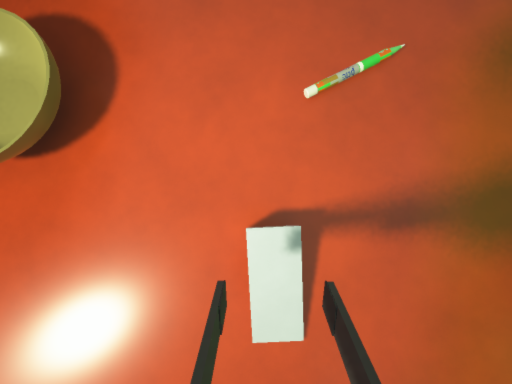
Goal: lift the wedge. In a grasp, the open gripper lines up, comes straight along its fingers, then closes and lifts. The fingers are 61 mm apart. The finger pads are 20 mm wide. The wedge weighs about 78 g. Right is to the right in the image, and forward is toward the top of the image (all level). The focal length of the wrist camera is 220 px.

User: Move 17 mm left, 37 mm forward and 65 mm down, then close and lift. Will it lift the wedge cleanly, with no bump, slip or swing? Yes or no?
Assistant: No

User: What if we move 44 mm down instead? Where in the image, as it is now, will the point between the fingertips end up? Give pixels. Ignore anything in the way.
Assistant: (270, 276)

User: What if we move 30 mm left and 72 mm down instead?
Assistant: (238, 268)
